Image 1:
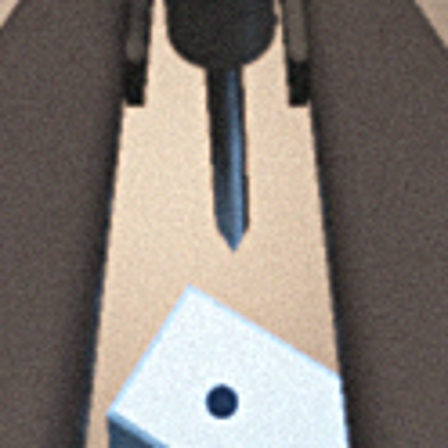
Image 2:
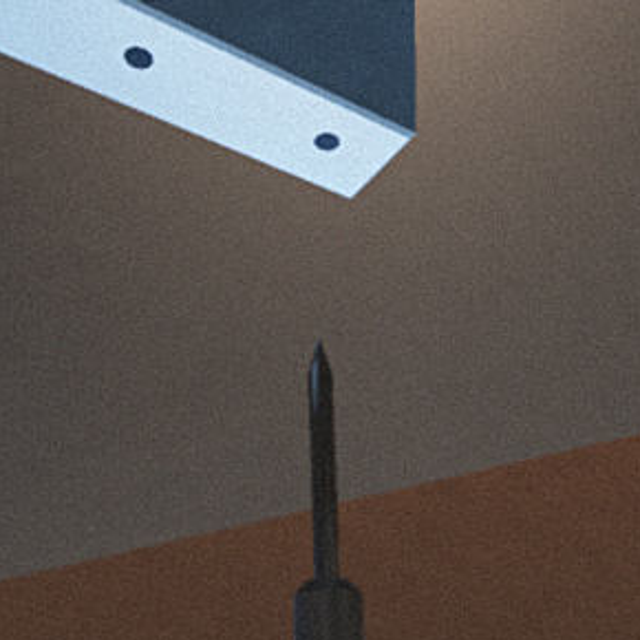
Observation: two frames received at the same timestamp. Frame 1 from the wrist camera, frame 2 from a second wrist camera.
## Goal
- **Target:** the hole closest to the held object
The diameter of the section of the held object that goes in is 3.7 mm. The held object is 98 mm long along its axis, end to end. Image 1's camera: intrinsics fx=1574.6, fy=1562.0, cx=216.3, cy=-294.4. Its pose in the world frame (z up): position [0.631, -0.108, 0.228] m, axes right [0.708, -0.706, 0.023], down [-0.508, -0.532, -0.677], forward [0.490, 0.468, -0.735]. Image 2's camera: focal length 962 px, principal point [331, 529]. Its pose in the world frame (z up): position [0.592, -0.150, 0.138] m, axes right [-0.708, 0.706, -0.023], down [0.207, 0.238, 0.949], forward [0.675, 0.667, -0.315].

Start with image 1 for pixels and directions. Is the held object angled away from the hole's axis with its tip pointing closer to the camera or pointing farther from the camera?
Closer

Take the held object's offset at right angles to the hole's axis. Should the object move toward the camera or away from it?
toward

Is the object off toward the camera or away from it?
away

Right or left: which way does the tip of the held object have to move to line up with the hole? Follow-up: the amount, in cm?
0.01 cm left

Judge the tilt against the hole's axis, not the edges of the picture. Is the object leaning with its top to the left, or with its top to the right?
Top to the left

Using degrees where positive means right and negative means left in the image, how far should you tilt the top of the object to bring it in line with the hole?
4°
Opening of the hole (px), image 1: [222, 401]
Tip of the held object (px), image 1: [233, 250]
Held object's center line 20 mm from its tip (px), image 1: [227, 142]
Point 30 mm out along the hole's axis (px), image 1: [229, 302]
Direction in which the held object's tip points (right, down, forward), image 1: [0.04, 0.76, 0.65]
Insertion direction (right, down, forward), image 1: [-0.02, 0.68, 0.74]
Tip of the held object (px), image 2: [318, 340]
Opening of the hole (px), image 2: [326, 142]
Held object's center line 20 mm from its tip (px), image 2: [323, 468]
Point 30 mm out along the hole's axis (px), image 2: [321, 309]
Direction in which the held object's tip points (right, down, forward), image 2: [-0.04, -0.98, 0.20]
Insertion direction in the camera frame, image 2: [0.02, -0.95, 0.31]
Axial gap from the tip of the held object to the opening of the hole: 3.24 cm
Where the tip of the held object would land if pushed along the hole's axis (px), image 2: [324, 162]
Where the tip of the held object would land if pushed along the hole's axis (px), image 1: [225, 361]
